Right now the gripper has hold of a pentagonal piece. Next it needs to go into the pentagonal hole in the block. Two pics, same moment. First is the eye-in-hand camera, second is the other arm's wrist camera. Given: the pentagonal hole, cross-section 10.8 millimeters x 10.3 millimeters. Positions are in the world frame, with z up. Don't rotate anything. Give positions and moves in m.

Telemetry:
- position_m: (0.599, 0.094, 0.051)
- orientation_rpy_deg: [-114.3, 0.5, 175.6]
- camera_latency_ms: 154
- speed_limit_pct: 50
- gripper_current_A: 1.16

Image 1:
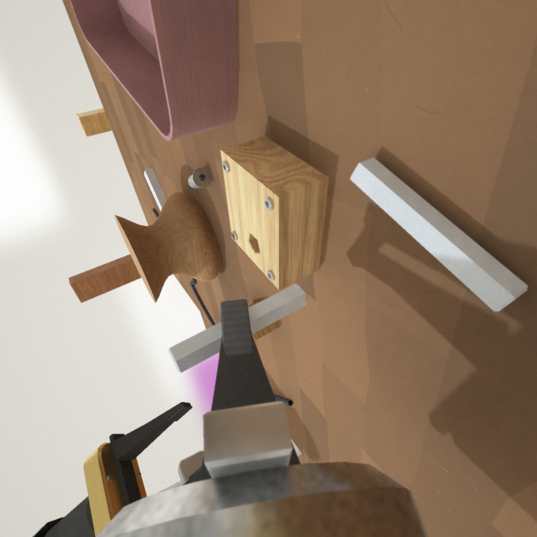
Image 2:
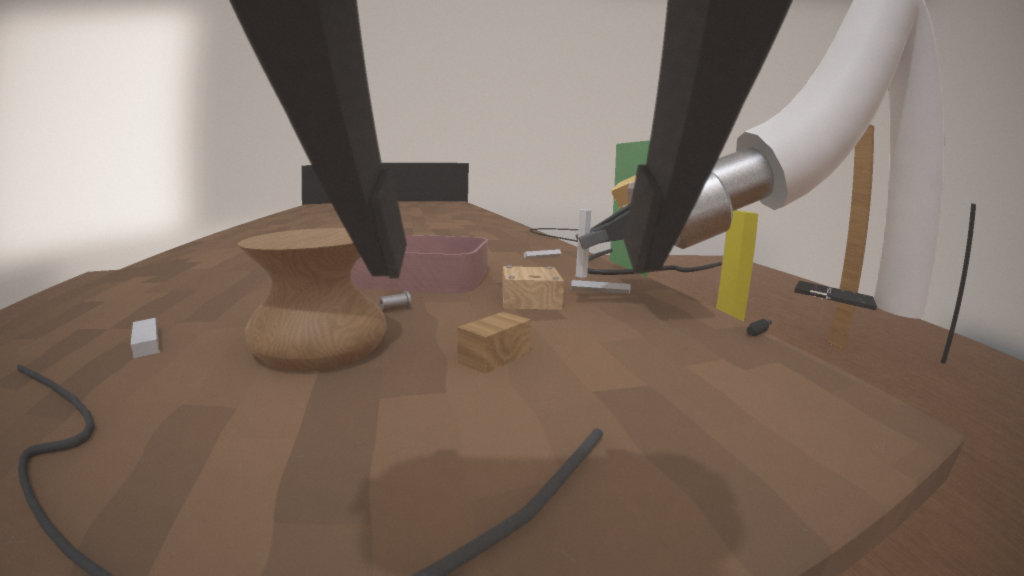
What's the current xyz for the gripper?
(0.599, 0.094, 0.051)
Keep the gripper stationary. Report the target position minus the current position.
(0.000, 0.000, 0.000)
